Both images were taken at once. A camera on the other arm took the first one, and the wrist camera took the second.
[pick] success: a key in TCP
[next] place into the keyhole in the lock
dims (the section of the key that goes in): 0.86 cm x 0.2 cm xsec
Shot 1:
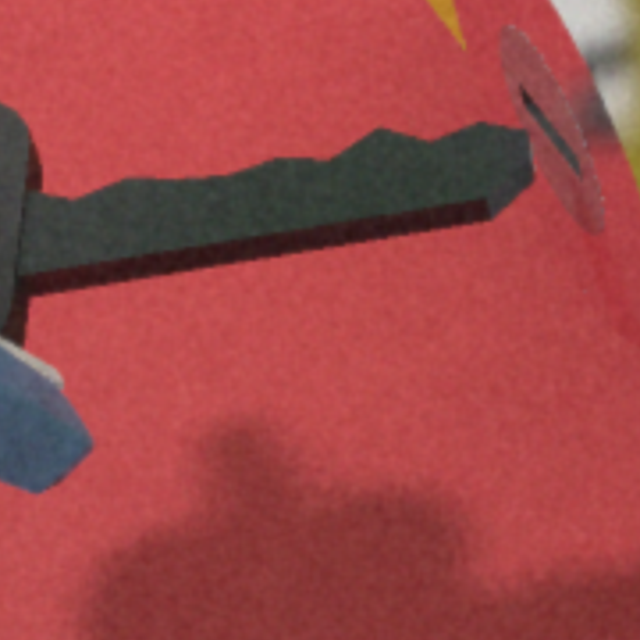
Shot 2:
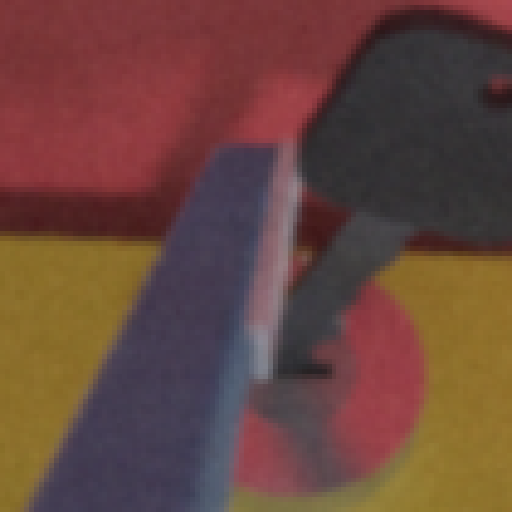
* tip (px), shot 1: (532, 154)
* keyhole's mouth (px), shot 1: (550, 130)
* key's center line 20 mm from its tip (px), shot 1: (212, 207)
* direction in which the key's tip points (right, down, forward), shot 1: [0.98, -0.16, 0.09]
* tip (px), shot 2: (280, 361)
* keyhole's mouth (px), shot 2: (294, 368)
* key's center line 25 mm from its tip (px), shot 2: (372, 244)
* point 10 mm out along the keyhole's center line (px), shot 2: (297, 319)
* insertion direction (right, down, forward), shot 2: [-0.09, 0.72, 0.69]
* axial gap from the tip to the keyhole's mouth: 2 mm
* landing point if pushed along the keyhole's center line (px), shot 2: (279, 371)
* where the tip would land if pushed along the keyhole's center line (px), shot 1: (561, 141)
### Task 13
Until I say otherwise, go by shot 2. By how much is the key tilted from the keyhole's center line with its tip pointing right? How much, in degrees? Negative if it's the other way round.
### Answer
-21
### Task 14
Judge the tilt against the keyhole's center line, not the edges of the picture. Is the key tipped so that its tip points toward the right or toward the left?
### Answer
Its tip points toward the left.
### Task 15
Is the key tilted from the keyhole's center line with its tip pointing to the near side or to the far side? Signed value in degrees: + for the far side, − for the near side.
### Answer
1
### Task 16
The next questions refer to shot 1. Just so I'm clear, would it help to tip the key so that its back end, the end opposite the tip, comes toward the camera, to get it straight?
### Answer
Yes
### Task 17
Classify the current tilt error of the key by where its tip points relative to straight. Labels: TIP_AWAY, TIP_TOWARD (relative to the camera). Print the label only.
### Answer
TIP_TOWARD
